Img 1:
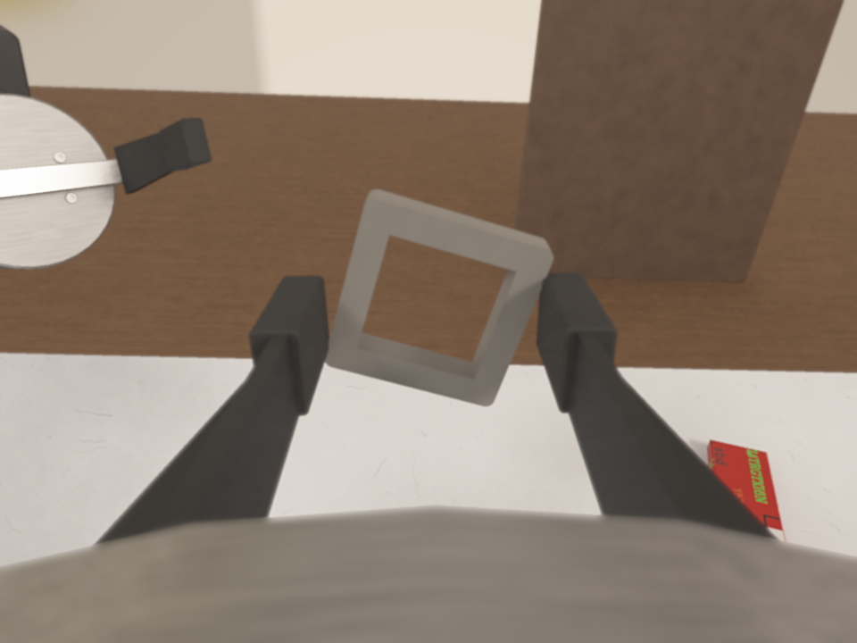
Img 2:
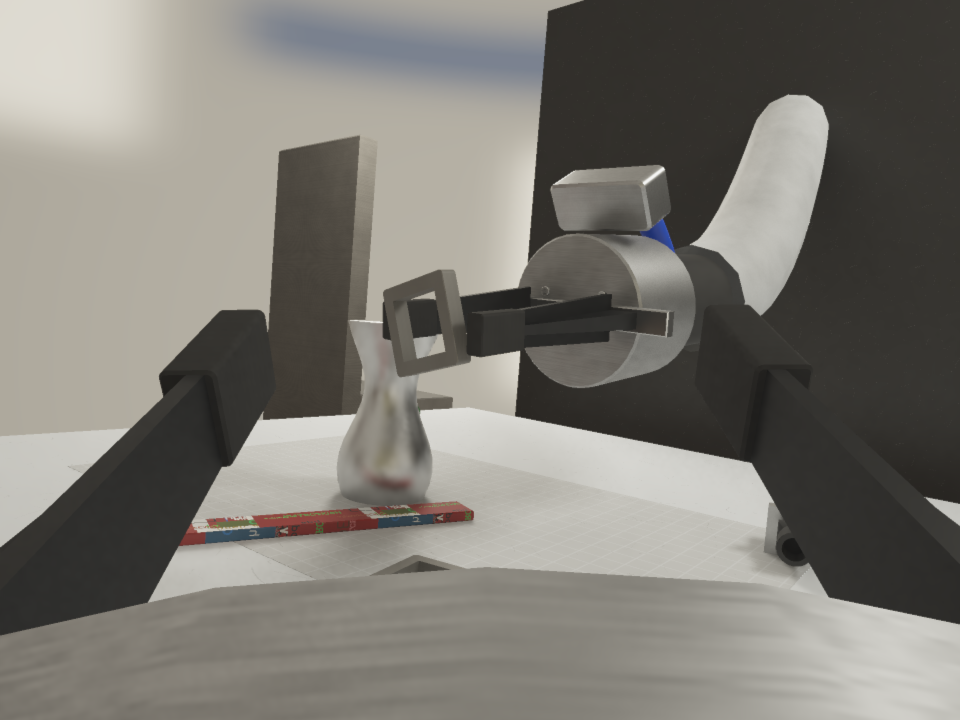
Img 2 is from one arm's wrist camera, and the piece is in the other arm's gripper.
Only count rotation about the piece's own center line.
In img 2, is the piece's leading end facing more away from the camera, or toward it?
Toward
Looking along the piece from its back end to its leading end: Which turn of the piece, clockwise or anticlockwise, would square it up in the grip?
Anticlockwise
